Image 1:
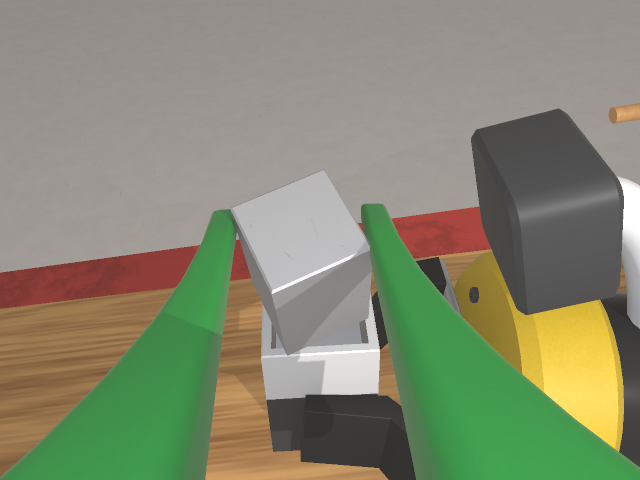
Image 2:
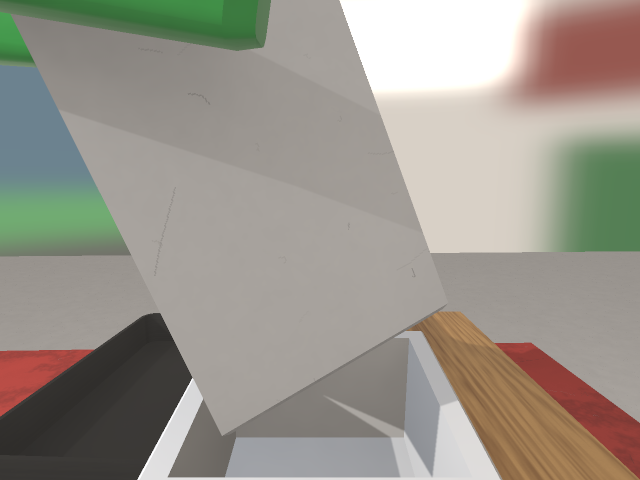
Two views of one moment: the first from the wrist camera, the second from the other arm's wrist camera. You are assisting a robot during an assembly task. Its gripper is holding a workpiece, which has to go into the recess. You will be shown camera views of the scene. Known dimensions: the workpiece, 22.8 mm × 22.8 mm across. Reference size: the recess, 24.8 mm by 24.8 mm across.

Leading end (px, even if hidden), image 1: (309, 300)
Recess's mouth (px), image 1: (317, 311)
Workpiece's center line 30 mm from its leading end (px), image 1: (301, 244)
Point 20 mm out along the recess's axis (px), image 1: (315, 254)
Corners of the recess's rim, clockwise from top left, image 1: (271, 283), (359, 278), (368, 343), (271, 348)
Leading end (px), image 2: (306, 334)
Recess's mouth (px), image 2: (319, 389)
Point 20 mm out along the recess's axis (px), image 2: (319, 209)
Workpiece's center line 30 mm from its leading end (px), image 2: (192, 70)
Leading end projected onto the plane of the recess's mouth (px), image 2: (307, 379)
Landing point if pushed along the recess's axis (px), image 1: (310, 315)
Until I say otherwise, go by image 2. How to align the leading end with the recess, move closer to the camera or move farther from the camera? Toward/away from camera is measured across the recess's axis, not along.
Closer
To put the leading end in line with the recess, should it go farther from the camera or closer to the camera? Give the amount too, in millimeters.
Closer, 2 mm
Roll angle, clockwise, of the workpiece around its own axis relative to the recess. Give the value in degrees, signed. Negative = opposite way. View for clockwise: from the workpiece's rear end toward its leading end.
-22
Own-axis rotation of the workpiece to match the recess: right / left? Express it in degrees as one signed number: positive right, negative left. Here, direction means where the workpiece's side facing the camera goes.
-22
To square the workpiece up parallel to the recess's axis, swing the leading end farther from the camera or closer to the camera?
Farther
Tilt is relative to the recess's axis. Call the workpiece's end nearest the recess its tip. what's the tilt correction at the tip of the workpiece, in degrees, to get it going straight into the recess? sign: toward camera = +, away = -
-2°
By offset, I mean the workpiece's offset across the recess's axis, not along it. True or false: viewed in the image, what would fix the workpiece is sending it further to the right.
True
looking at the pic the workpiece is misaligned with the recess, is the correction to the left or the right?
to the right
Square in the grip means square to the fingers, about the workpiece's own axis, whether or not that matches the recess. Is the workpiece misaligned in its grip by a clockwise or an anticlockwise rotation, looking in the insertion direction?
Anticlockwise
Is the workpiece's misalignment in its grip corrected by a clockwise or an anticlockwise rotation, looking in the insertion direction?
Clockwise
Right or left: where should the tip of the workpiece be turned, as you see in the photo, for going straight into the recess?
left
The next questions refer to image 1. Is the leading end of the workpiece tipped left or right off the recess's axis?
Right
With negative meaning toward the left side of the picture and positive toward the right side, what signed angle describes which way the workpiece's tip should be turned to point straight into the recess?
-2°
